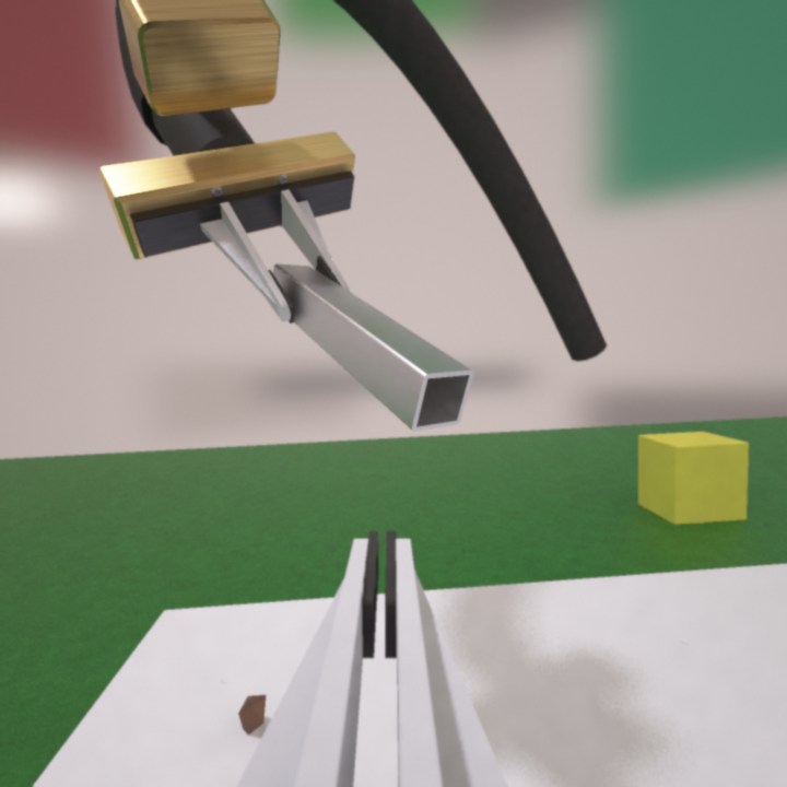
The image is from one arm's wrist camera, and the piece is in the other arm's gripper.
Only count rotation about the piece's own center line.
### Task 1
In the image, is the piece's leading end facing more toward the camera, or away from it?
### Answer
Toward
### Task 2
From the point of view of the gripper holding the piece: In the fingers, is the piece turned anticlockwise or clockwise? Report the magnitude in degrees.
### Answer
18° anticlockwise
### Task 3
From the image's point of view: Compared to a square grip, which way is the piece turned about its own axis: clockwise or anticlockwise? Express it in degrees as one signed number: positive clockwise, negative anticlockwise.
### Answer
18
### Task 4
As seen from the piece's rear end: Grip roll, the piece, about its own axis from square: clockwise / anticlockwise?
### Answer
Anticlockwise
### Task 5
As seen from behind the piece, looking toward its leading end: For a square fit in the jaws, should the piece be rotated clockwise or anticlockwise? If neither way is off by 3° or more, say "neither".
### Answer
Clockwise
